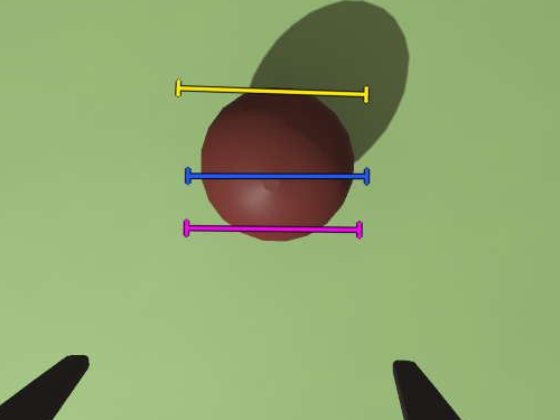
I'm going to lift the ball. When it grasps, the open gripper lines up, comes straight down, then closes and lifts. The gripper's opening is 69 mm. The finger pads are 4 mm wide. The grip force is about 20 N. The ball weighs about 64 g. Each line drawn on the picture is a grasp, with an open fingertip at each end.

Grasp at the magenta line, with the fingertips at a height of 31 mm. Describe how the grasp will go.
It slips out as the fingers close.
